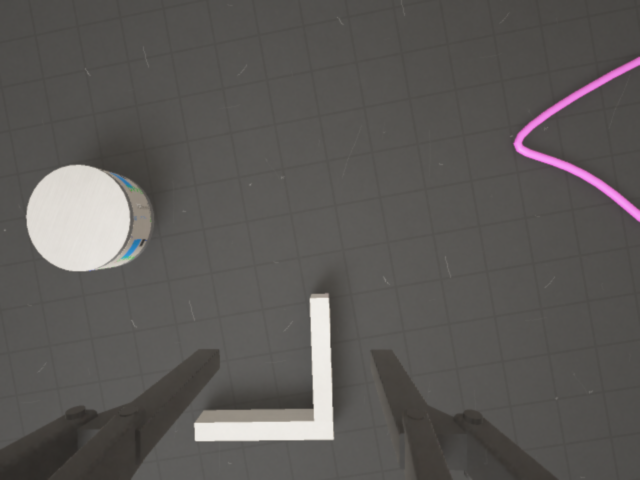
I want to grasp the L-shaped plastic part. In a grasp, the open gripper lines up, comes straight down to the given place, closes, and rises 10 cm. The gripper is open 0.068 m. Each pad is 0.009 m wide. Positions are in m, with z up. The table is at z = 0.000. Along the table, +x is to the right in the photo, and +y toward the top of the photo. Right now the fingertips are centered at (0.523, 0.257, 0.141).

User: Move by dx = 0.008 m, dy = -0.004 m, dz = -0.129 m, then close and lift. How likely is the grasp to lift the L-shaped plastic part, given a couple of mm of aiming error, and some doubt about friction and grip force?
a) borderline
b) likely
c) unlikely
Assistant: b

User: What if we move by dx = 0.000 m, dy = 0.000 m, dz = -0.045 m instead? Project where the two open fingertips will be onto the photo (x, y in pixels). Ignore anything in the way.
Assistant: (246, 329) and (360, 329)

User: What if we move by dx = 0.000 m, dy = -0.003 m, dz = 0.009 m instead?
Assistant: (212, 373) and (373, 374)
